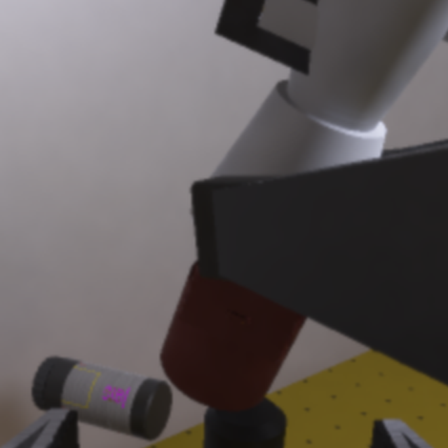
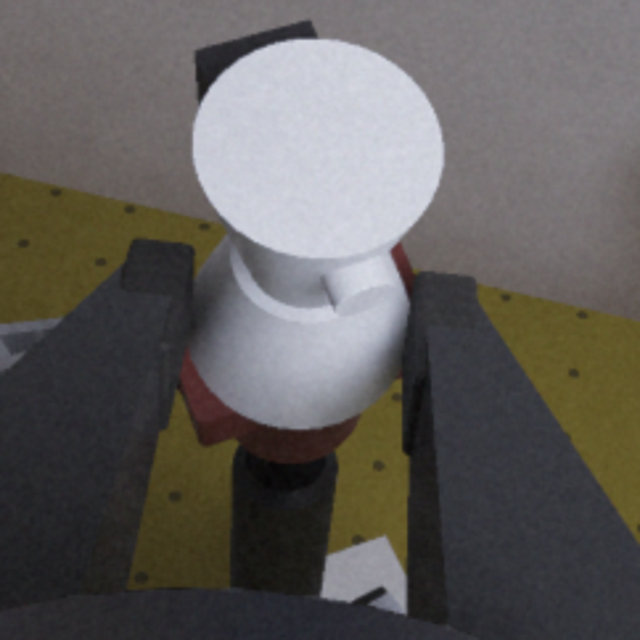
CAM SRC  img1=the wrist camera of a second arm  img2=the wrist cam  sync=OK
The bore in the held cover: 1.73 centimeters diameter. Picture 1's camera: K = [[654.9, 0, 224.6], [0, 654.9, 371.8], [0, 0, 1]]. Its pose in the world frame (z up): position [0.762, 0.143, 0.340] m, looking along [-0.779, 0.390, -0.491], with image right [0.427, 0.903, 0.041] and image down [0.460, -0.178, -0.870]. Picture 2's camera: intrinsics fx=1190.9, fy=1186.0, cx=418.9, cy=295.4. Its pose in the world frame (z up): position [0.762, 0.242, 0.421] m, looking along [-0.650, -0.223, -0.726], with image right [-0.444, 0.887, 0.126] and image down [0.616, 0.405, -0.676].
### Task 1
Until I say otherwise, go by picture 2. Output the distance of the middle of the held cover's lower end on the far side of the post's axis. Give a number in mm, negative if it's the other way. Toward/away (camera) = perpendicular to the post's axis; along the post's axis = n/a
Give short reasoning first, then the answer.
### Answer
Picture 2: bottom at (291, 392), post at (286, 457)
Picture 1: bottom at (215, 369), post at (246, 408)
Let g be the gap along the axis, d the offset away from picture 2's camera, and s the offset to the right in picture 2
s ≈ 0.0 mm
In picture 2 it looks 9.7 mm out along the axis: 0.57 g + 0.82 d = 9.7
In picture 1 it looks 7.2 mm out along the axis: 0.84 g + 0.3 d + 0.45 s = 7.2
Solving: g = 5.8 mm, d = 7.8 mm
So: 7.8
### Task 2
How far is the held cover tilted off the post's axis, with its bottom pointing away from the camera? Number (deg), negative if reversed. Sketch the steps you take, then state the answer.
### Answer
Bottom at (291, 392)
50 mm back along its center line: (306, 260)
If it were straight, that would be at (311, 138)
The difference has a component of 102.1 px nearer to the camera
At about 5.81 px/mm, that's 102.1 / 5.81 = 17.6 mm
Its tail end leans asin(17.6 / 50) = 21° that way, so its bottom points further from the camera
So: 21
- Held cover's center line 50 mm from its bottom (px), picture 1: (323, 125)
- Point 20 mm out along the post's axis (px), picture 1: (252, 313)
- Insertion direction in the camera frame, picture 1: [-0.04, 0.87, 0.49]
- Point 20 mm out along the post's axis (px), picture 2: (292, 374)
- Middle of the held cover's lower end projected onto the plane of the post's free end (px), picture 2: (289, 415)
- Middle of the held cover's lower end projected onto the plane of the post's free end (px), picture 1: (214, 394)
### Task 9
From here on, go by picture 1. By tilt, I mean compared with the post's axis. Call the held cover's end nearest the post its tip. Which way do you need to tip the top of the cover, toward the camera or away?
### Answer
away
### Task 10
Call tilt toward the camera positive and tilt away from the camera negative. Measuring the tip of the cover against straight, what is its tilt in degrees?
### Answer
-12°
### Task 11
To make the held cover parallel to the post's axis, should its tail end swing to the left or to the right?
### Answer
Left
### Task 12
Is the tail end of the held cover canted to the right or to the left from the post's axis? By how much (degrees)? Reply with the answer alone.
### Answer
Right, 17°
